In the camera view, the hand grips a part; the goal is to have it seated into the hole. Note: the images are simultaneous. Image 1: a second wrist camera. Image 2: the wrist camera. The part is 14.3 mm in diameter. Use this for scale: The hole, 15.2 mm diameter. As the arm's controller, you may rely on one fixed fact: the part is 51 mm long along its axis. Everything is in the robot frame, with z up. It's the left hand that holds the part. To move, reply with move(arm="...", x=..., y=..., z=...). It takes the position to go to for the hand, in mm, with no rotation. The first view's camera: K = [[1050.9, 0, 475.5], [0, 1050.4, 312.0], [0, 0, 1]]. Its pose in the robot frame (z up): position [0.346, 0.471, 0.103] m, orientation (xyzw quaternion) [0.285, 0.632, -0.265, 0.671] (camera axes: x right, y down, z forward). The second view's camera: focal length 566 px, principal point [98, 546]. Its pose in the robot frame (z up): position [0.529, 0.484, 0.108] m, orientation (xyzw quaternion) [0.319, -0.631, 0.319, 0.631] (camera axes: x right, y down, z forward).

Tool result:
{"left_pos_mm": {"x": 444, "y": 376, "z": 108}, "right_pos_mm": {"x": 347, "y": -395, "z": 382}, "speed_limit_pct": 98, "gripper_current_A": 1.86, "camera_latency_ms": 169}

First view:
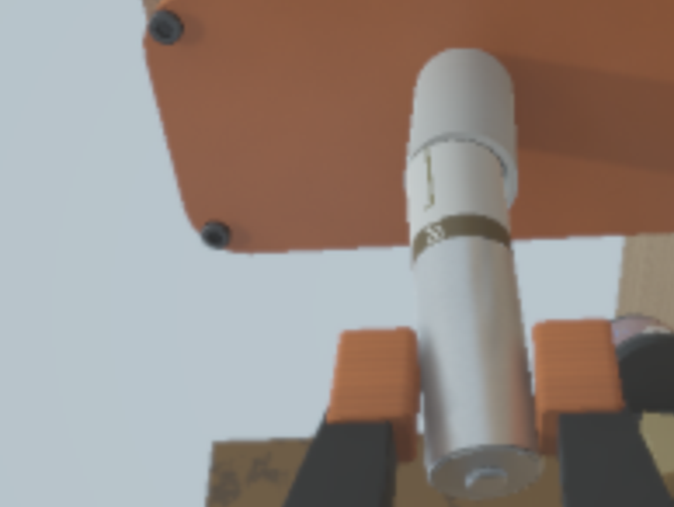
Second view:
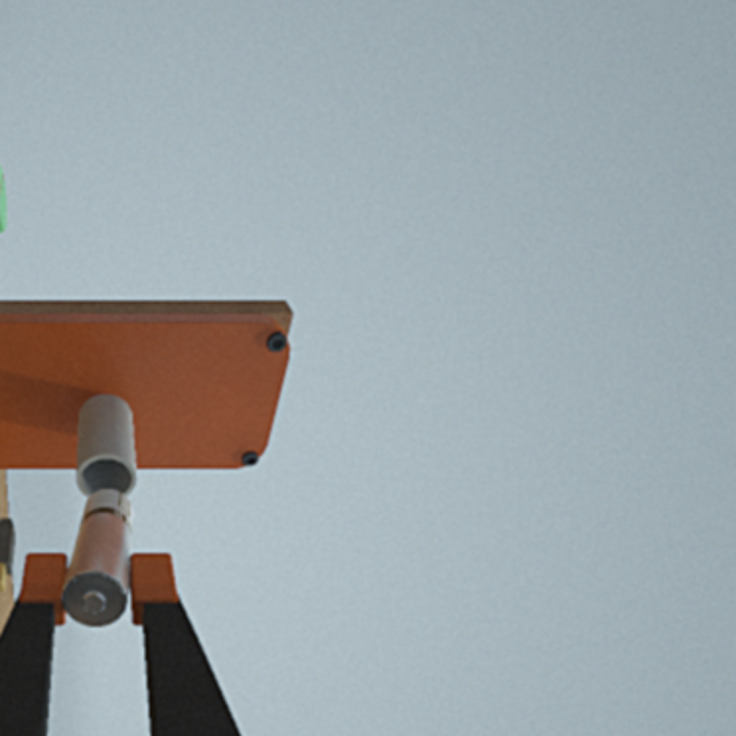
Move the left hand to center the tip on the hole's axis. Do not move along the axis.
move(arm="left", x=450, y=377, z=107)
